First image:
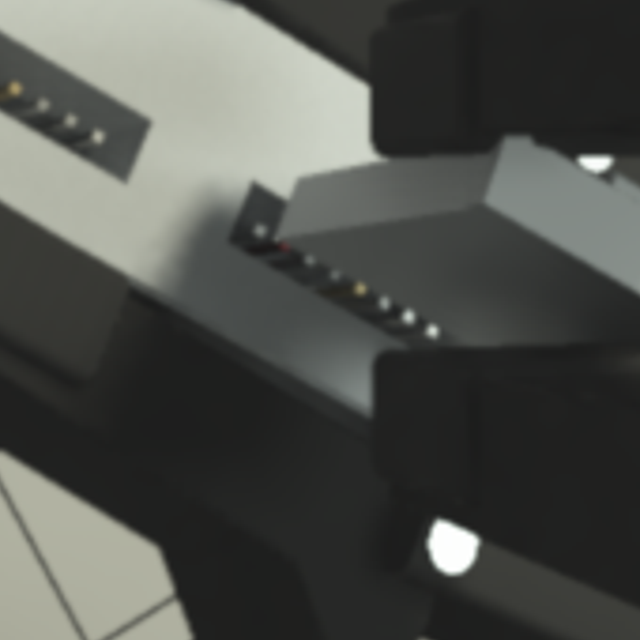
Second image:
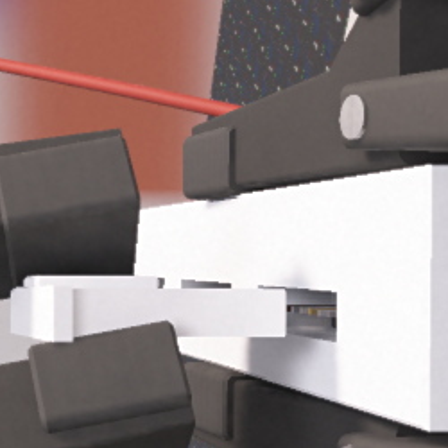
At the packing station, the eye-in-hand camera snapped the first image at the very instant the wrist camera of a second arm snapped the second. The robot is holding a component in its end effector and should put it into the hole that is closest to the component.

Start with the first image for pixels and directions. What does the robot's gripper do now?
Twist the component 2 degrees clockwise, as seen from its rear end. Then guide it straight in.
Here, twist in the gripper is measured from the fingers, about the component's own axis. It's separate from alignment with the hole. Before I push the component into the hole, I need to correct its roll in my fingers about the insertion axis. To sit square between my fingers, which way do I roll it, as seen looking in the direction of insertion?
Counterclockwise
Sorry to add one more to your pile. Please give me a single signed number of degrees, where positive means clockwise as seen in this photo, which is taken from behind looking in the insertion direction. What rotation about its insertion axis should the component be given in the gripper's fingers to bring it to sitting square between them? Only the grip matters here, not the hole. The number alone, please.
-26
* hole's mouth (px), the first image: (358, 279)
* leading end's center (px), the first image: (402, 273)
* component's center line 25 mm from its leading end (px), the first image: (631, 245)
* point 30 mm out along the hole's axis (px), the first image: (611, 242)
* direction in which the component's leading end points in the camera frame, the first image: [-0.47, 0.08, 0.88]
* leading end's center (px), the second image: (244, 311)
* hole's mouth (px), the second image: (293, 311)
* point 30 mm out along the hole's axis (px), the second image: (40, 311)
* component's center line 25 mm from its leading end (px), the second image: (33, 311)
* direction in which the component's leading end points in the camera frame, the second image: [0.98, 0.01, 0.21]
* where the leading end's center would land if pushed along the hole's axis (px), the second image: (293, 311)
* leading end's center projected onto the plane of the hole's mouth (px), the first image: (358, 279)
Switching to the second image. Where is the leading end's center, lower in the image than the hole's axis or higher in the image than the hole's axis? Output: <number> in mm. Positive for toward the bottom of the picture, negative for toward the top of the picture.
0.0
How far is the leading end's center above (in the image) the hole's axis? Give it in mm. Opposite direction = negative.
0.0
